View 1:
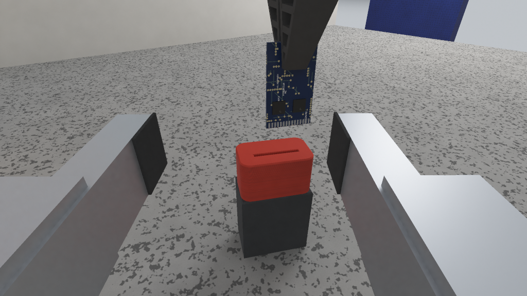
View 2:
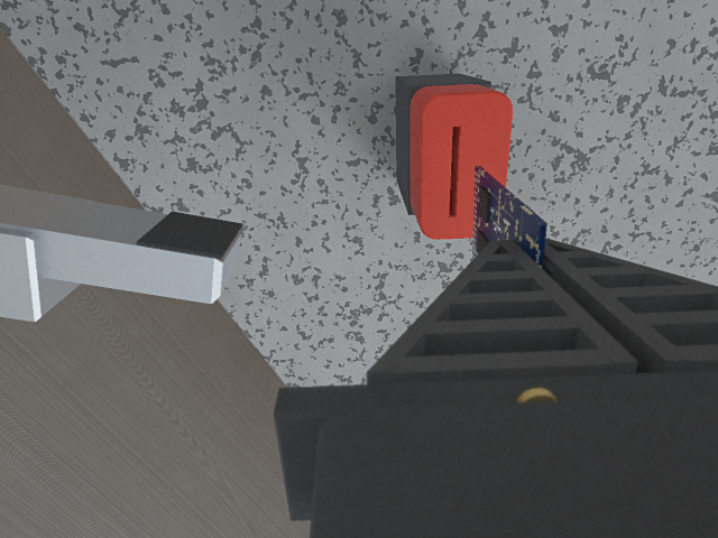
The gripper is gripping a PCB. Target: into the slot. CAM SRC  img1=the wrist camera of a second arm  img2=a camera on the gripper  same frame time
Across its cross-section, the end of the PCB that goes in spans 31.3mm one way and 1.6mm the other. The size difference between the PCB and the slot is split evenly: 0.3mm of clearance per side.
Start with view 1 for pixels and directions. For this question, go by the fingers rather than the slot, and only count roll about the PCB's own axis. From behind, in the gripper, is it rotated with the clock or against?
against
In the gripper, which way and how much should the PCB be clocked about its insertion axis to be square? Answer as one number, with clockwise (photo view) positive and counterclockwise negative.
2°
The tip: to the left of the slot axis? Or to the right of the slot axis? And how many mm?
right, 7.2 mm
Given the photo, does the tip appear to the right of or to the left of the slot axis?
right
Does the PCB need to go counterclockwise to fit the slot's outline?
No
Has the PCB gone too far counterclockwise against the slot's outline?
Yes
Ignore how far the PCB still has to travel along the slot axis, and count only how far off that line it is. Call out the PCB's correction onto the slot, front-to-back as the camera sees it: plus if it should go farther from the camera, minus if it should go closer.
-6.2 mm
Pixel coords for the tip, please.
(288, 125)
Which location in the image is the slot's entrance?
(276, 152)
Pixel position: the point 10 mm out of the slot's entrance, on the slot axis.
(276, 140)
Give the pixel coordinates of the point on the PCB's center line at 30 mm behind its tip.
(290, 82)
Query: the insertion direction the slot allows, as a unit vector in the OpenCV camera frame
[-0.01, 0.85, 0.52]
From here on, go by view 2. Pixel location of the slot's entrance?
(454, 173)
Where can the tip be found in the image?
(475, 213)
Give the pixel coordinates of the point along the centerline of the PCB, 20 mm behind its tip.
(493, 235)
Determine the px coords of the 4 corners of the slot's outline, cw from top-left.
(453, 127), (459, 126), (455, 216), (449, 216)
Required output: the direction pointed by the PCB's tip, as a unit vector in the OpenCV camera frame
[-0.03, -0.42, 0.91]
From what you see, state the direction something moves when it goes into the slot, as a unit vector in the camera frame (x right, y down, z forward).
[-0.02, -0.43, 0.90]
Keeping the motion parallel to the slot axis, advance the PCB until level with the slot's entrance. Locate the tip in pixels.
(463, 196)
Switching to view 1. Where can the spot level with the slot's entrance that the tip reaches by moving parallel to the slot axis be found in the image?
(286, 148)
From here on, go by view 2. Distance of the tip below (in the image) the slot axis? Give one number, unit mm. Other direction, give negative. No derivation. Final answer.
8.6
